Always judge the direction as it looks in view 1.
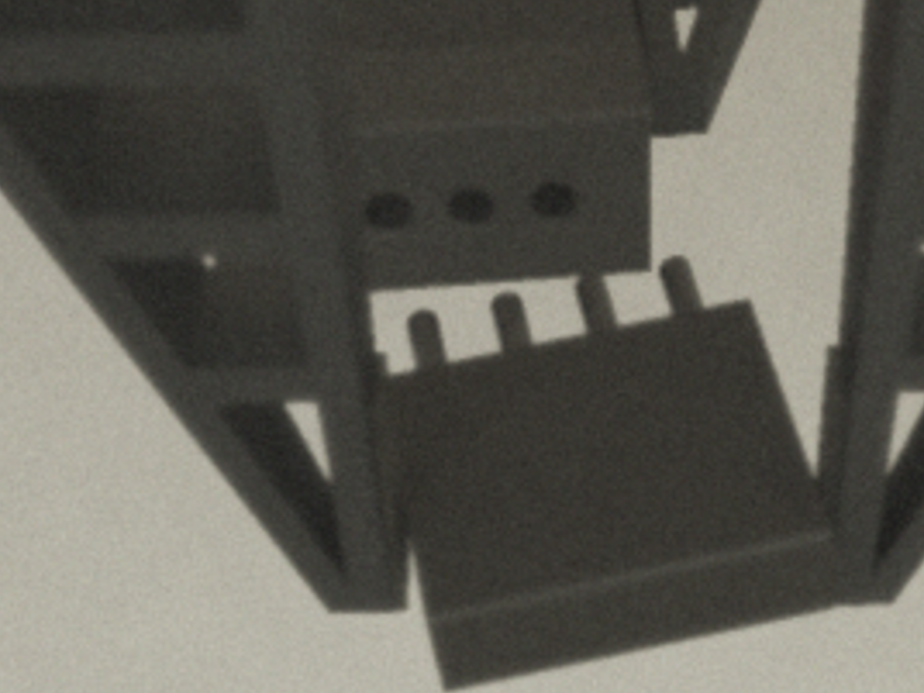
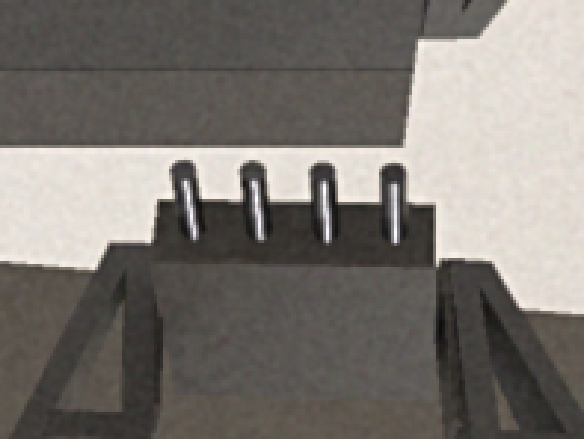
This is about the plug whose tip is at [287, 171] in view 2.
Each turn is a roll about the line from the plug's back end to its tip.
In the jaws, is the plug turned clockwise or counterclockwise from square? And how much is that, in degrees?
Counterclockwise, 5.4°
